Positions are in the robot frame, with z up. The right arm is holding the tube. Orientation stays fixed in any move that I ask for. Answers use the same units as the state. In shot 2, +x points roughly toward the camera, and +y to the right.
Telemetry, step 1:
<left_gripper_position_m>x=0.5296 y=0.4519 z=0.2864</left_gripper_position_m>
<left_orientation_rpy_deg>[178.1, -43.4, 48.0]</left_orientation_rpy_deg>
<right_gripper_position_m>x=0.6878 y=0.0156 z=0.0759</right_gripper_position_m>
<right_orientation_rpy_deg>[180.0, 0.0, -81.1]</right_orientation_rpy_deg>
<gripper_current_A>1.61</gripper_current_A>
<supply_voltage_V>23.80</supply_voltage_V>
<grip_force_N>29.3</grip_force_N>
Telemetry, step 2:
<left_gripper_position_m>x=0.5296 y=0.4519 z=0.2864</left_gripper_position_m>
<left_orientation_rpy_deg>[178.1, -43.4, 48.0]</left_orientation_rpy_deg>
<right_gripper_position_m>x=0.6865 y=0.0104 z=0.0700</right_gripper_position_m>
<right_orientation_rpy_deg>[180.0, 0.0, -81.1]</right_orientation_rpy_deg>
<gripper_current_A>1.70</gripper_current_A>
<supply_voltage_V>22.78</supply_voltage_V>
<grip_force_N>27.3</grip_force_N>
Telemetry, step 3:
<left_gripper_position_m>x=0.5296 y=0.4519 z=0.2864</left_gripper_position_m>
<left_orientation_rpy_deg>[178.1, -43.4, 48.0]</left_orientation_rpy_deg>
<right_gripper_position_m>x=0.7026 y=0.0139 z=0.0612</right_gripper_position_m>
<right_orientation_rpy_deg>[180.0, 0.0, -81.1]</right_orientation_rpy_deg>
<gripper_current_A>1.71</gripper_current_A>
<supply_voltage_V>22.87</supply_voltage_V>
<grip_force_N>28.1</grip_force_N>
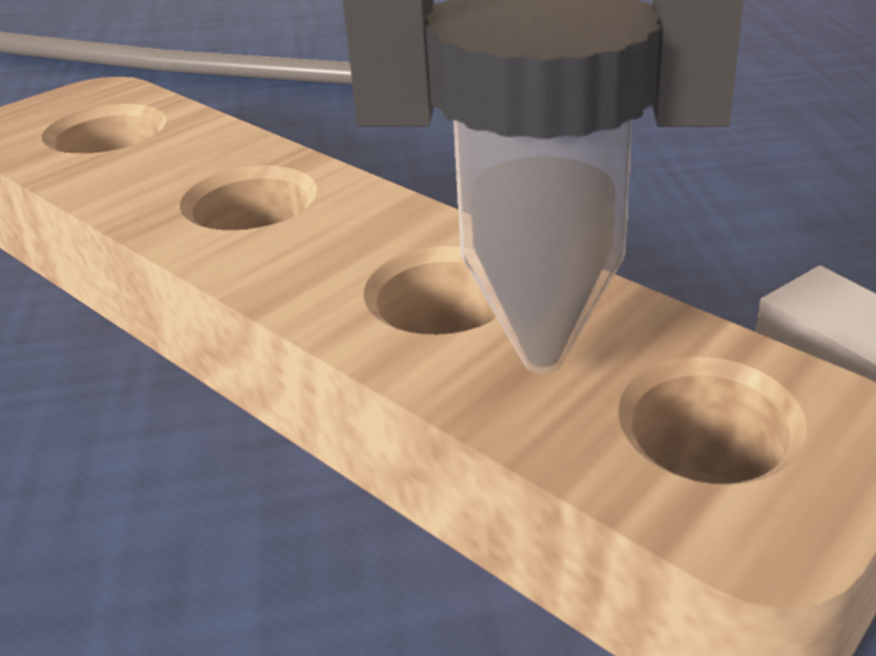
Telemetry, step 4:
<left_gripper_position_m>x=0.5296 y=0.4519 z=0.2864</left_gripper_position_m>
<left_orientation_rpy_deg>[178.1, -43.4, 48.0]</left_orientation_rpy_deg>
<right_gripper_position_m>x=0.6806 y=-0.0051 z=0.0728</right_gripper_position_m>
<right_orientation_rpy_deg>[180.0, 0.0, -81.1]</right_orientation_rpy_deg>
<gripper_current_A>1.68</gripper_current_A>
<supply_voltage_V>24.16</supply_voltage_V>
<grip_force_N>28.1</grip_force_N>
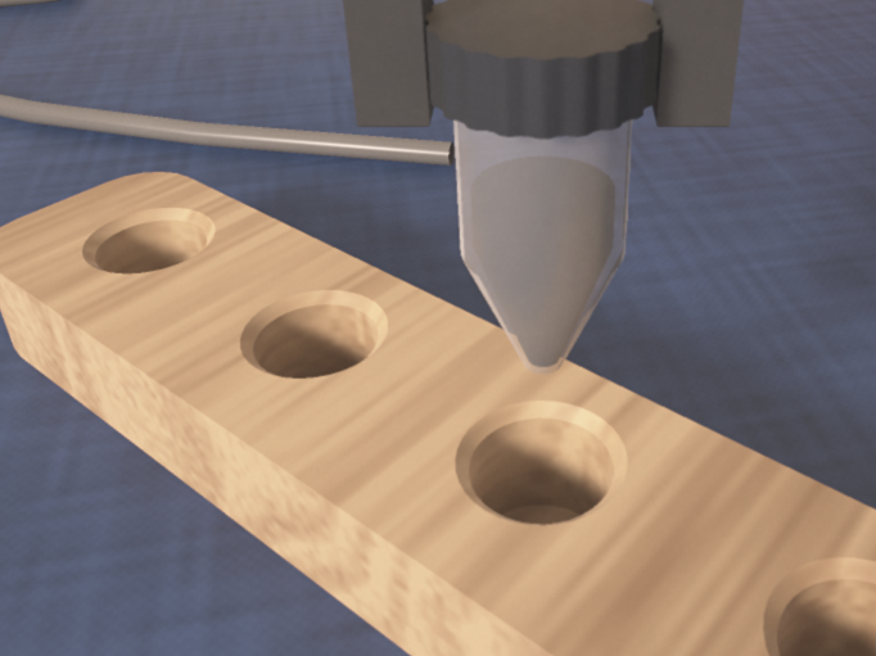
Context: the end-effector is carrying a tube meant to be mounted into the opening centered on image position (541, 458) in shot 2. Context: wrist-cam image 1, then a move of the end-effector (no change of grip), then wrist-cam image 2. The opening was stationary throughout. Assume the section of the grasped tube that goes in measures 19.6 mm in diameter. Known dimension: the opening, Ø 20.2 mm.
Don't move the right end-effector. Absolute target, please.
x=0.6806 y=-0.0051 z=0.0728
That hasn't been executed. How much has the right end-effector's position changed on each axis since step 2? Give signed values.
x=-0.0059 y=-0.0155 z=0.0028
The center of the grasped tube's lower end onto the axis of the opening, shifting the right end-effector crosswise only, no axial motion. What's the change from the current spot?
x=0.0000 y=-0.0003 z=0.0000
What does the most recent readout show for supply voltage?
24.16 V
